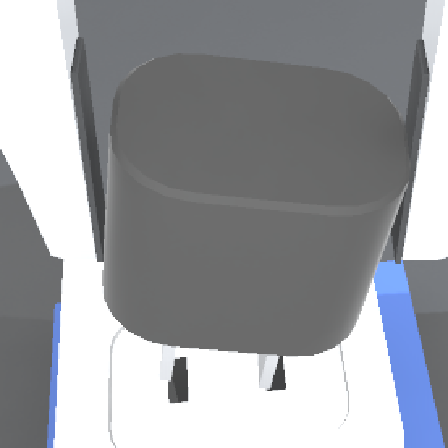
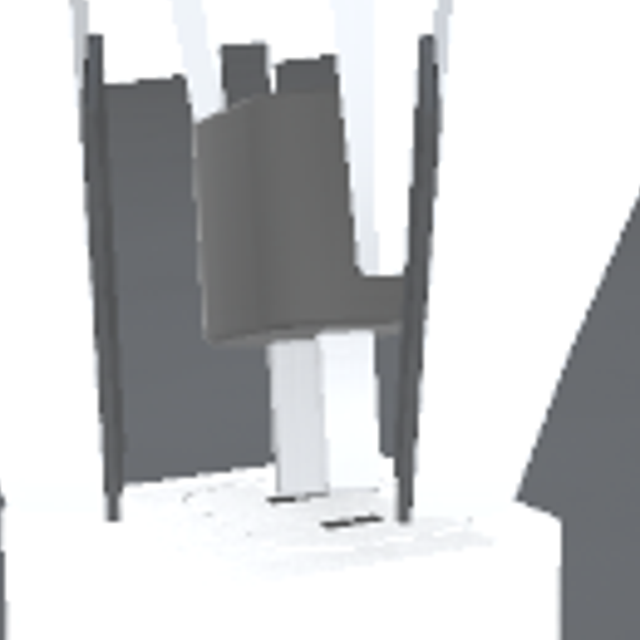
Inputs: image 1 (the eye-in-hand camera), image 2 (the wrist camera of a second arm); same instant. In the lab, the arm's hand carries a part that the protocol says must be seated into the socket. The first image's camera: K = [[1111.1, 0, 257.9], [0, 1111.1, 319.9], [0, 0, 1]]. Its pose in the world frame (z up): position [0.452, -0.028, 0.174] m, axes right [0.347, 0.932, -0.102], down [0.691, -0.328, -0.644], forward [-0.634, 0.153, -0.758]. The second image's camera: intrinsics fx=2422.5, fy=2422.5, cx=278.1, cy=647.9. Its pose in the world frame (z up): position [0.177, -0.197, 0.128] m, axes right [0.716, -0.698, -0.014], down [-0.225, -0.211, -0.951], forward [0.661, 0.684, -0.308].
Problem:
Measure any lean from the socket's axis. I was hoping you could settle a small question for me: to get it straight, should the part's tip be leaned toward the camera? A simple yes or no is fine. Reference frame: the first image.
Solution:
Yes
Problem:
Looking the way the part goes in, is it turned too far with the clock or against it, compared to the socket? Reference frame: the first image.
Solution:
With it
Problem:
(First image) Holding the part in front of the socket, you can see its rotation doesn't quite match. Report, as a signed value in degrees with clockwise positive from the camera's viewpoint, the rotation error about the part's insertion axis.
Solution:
+4 degrees
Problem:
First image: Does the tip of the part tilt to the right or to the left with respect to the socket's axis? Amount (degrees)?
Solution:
Left, 13 degrees
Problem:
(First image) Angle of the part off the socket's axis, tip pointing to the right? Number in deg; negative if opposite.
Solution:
-13
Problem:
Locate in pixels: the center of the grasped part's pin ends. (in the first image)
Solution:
[215, 365]
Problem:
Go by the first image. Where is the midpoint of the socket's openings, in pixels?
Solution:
[225, 374]
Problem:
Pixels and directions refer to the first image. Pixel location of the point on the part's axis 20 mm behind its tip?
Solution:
[234, 268]
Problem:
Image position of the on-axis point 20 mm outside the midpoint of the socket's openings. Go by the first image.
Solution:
[204, 270]
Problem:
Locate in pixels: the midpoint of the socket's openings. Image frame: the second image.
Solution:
[323, 509]
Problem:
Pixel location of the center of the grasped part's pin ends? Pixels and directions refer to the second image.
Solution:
[328, 494]
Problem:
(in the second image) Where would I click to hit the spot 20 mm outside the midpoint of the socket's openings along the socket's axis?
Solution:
[321, 332]
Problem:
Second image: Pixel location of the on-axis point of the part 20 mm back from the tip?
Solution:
[318, 313]
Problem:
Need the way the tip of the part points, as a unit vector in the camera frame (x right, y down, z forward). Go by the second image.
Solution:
[0.06, 1.00, 0.06]
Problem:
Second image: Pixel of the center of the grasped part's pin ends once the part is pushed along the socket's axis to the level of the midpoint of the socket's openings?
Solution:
[328, 511]
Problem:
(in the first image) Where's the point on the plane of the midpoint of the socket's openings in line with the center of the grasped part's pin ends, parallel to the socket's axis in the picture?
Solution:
[217, 375]
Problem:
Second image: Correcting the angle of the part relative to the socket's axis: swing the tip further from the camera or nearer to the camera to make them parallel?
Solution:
Further
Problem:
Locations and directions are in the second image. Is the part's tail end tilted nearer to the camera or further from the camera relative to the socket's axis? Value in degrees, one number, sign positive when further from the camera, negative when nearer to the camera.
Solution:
14
